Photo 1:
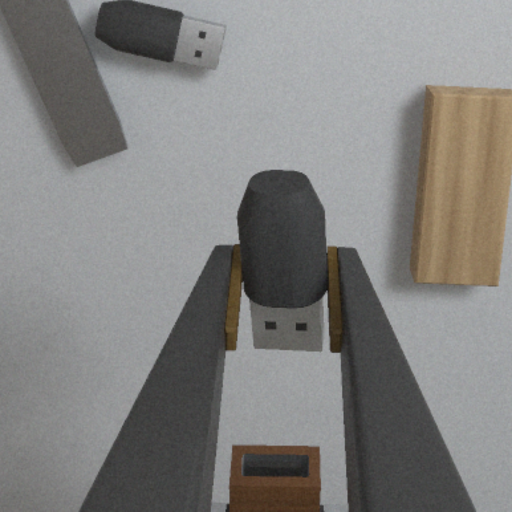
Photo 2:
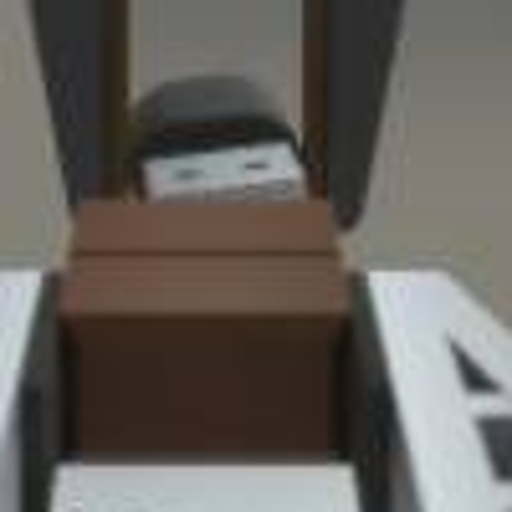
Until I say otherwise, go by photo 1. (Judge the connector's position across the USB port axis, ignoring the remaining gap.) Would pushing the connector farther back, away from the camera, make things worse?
Yes
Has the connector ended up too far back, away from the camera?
Yes
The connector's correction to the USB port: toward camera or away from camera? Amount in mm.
Toward camera, 3.5 mm.
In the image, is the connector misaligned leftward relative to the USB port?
No
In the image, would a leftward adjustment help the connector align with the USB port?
Yes
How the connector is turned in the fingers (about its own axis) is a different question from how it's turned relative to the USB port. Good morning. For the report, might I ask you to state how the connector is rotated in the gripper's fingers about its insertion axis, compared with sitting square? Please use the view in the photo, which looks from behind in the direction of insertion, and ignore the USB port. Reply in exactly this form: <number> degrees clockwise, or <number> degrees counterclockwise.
7 degrees clockwise
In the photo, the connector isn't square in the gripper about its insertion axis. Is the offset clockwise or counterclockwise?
Clockwise
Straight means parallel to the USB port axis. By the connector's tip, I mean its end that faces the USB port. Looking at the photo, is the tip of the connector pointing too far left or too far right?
It's pointing too far right.
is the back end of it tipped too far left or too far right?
left
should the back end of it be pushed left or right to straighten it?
right
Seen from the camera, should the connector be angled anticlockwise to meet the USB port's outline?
Yes
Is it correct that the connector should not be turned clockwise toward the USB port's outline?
Yes
